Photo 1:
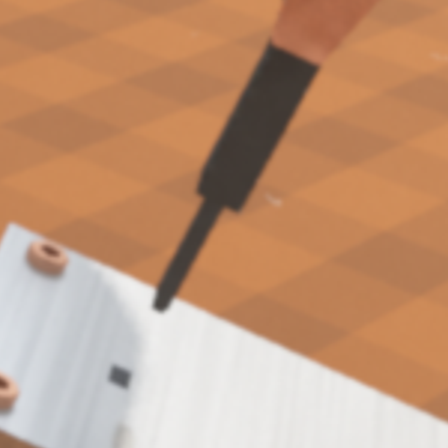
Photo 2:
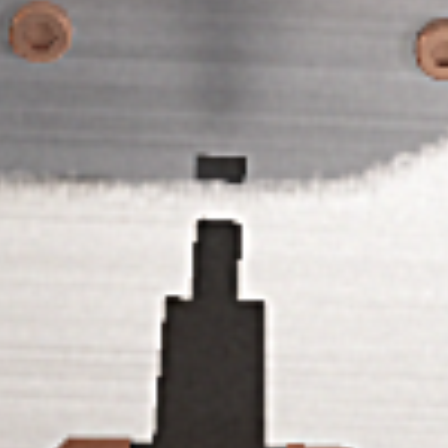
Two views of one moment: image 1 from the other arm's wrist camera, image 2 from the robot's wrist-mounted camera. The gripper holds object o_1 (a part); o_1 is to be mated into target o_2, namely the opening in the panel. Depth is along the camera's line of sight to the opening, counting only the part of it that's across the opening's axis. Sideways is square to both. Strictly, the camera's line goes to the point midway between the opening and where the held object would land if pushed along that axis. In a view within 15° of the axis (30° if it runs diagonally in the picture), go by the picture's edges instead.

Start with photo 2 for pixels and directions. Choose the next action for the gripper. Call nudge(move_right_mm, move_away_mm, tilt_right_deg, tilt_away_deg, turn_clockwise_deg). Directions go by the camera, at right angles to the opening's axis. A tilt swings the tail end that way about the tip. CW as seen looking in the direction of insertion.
nudge(0.0, 0.0, 0, 0, 0)
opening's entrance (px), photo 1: [120, 376]
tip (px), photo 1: [157, 306]
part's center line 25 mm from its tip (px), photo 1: [269, 99]
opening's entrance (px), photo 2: [220, 169]
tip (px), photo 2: [218, 226]
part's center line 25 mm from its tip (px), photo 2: [210, 410]
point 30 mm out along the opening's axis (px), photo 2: [212, 374]
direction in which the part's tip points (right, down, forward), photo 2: [0.00, -0.57, 0.82]
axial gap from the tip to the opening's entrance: 9.4 mm
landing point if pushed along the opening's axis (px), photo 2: [220, 169]
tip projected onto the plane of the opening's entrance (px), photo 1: [120, 376]
